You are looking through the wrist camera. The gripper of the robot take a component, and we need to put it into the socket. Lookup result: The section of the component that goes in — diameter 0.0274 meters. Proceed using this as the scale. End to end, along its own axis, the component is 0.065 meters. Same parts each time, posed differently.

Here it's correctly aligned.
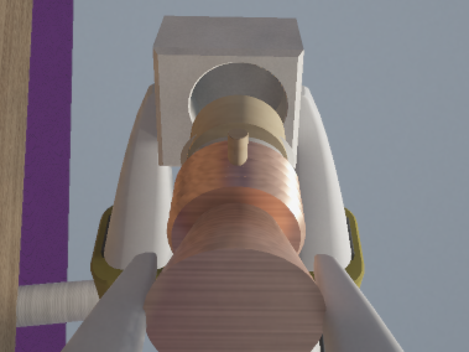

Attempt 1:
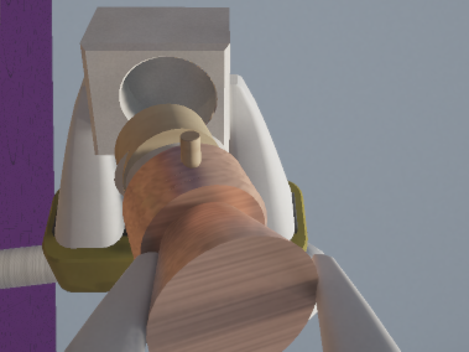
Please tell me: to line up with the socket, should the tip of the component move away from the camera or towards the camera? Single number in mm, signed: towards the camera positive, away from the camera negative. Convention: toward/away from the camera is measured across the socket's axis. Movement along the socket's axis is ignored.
0.2

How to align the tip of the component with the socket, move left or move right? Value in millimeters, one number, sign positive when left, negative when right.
0.1

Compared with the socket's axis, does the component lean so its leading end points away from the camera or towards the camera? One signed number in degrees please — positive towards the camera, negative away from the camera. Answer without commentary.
-10
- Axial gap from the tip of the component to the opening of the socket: 23.7 mm

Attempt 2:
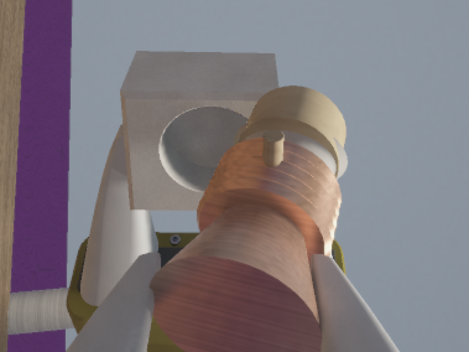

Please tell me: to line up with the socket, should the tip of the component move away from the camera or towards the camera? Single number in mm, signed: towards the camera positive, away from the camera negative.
-11.9

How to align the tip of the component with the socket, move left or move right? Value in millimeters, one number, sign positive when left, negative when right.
26.1

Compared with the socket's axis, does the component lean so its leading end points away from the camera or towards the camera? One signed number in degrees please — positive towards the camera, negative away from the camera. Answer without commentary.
4
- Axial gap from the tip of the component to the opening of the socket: 4.9 mm

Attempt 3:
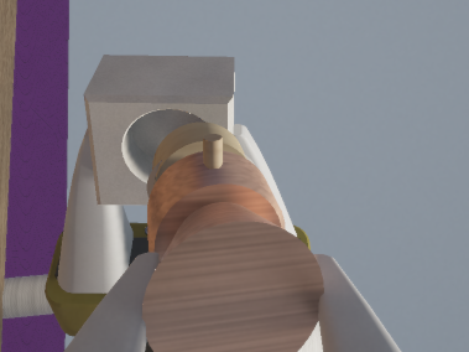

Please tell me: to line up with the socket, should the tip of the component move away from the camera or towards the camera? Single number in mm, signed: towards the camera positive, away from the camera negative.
-7.1

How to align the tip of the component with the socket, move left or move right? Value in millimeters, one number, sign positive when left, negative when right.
9.0

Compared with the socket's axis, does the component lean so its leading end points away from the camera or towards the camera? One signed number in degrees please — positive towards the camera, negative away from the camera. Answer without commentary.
-15
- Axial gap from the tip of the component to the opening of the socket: 14.1 mm

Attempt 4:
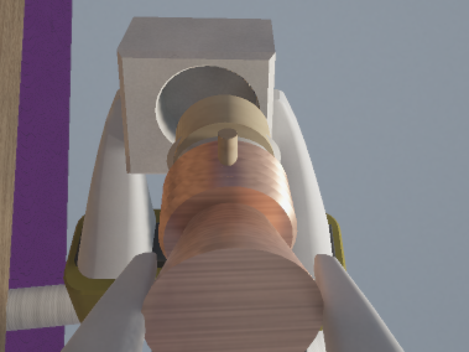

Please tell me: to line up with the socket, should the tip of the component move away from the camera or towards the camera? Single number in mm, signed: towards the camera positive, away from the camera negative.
1.8

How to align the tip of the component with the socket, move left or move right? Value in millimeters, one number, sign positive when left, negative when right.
5.0
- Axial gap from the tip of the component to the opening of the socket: 8.5 mm

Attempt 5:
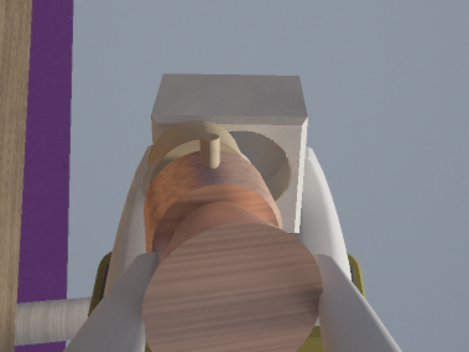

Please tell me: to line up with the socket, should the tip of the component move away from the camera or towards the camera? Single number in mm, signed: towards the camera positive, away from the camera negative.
-6.1

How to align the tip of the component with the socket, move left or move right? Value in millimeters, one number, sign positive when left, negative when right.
-14.2

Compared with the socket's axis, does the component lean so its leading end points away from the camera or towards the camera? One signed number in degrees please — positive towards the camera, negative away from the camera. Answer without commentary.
-11
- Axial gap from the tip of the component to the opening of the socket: 3.6 mm

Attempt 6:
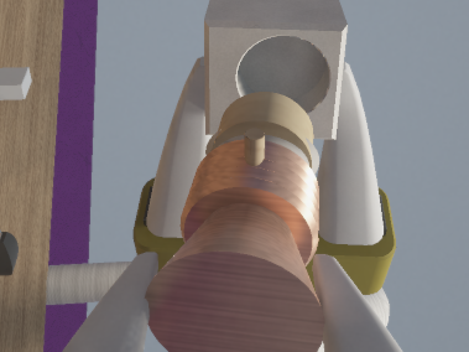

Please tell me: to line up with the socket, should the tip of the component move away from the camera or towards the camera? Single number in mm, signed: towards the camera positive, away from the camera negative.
2.2

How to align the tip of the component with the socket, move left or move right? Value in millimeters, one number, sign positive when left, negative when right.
-5.6

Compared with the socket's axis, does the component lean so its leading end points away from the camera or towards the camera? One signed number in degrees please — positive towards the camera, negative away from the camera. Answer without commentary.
1
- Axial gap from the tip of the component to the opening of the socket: 28.5 mm

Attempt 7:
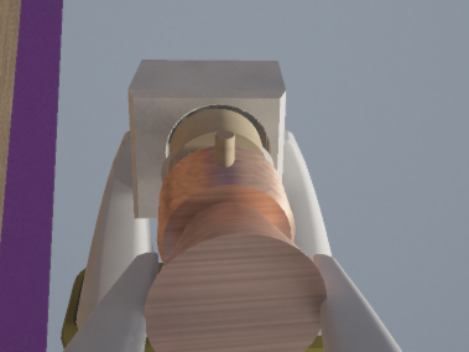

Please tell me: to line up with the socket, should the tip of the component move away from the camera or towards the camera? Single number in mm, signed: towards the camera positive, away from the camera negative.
-2.7

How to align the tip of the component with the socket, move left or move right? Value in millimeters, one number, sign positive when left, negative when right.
-1.0

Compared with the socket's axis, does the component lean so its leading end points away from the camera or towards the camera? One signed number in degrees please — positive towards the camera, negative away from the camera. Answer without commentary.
0
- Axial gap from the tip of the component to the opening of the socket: 2.9 mm
